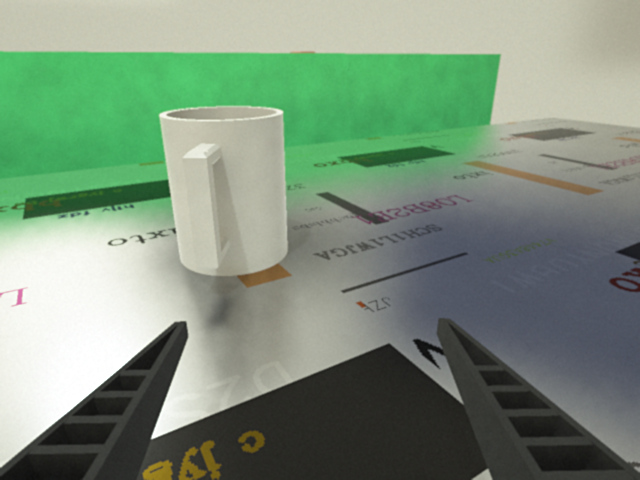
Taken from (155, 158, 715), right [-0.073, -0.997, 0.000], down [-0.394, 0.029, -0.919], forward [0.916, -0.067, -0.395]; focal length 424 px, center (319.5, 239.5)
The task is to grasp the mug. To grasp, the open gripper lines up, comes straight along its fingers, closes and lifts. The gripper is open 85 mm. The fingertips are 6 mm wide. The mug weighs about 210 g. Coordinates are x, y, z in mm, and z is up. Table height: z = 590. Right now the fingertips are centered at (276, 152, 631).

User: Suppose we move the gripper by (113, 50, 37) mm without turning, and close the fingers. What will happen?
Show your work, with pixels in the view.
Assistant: Open fingertips: (130, 153) and (287, 152)
Their height above the table: 78 mm
Way in: clear.
The fingers overlap it by 23 mm from their tips.
Width at the pads: 11 mm
Once gripped, the pads press on it head-on.
Weight: about 210 g
Center of mass: (228, 198)
The pads can hold that.
Answer: It's held firmly, and lifts cleanly.
